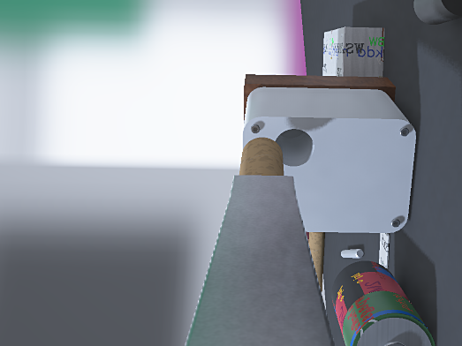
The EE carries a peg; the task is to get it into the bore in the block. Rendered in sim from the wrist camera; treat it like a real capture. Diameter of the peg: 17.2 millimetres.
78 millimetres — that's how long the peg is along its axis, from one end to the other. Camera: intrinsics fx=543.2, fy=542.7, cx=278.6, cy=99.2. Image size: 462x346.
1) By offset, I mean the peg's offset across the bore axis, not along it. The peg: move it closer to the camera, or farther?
Farther
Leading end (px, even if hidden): [262, 154]
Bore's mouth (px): [293, 147]
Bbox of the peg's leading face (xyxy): [246, 140, 278, 169]
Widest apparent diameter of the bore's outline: 40 px
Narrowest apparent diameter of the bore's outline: 37 px
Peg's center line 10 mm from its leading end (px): [261, 164]
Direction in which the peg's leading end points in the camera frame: [-0.02, -0.27, 0.96]
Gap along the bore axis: 0.0088 m
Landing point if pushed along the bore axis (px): [262, 147]
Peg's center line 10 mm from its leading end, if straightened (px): [261, 164]
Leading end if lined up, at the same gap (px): [294, 155]
